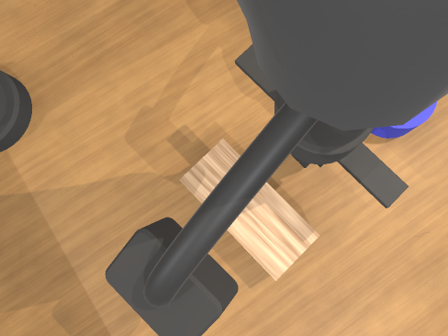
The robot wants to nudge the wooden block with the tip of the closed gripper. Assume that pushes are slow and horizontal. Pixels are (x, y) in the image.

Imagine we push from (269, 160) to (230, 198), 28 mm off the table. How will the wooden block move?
It slides, and turns counterclockwise by about 30° (seen from above).
